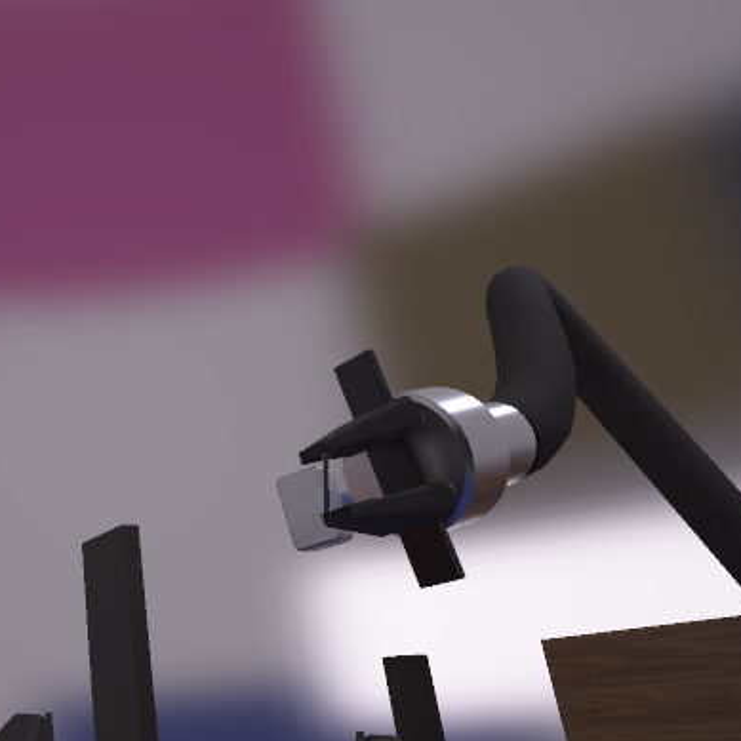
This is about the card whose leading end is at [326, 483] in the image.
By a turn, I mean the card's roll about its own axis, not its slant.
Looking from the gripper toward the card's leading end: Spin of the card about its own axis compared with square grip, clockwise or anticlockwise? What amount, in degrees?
Anticlockwise, 19°
